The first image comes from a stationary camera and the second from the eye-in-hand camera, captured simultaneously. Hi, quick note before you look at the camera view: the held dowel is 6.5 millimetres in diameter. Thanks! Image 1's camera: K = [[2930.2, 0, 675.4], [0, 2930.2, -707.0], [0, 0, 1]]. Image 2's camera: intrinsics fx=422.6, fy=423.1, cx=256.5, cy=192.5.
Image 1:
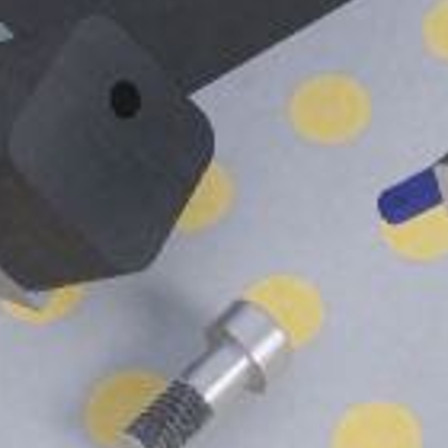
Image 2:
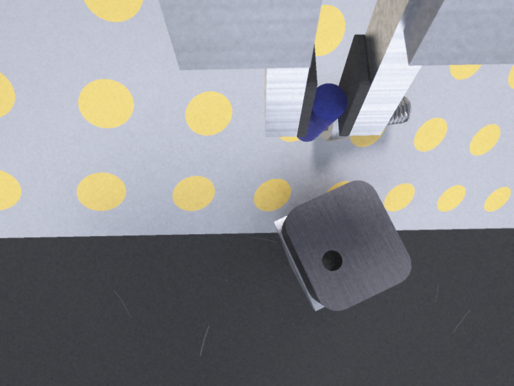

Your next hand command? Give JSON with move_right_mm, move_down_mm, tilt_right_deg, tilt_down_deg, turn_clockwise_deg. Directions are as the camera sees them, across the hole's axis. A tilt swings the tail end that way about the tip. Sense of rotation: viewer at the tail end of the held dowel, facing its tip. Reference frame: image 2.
{"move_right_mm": 12.4, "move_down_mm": 33.3, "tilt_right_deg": 0, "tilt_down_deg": -10, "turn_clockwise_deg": 0}
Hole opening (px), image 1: [125, 99]
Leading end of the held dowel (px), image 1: [392, 206]
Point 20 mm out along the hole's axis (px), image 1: [195, 82]
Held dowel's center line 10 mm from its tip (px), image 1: [426, 189]
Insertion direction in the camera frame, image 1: [-0.73, 0.32, 0.60]
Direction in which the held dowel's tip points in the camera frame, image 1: [-0.65, 0.48, 0.59]
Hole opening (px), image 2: [332, 260]
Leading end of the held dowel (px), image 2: [306, 129]
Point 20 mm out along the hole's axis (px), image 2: [343, 260]
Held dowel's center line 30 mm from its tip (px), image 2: [324, 107]
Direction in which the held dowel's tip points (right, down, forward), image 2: [0.01, -0.01, 1.00]
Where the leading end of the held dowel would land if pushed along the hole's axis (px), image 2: [294, 165]
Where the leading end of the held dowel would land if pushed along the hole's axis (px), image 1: [242, 237]
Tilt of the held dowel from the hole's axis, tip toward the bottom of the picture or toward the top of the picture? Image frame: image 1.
Down
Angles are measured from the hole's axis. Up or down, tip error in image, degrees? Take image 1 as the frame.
Down 10°
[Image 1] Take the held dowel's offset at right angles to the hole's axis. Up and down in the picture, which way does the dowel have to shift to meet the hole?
Up
